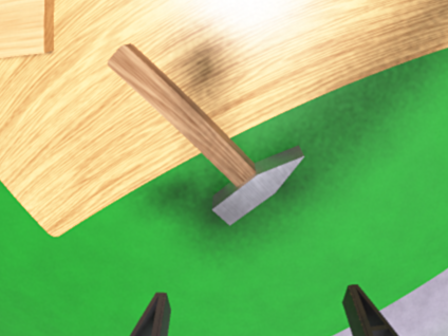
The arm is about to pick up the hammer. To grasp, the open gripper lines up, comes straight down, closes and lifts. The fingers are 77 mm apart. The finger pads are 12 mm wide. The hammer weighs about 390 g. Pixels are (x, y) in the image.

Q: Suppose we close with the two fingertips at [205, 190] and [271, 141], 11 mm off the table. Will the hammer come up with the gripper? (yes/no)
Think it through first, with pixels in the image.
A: Way in: clear.
The fingers overlap it by 8 mm from their tips.
Width at the pads: 21 mm
Once gripped, the pads press on it head-on.
Weight: about 390 g
Center of mass: [245, 180], 16 mm horizontally from the middle of where it's gripped
The pads can hold that.
Answer: yes
